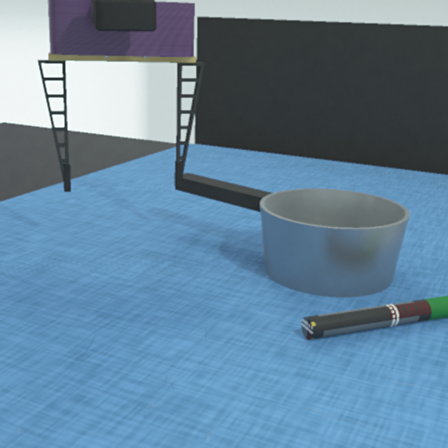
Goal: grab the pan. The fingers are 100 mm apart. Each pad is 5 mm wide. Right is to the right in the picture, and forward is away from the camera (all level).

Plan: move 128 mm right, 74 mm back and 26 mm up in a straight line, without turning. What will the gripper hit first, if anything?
Nothing
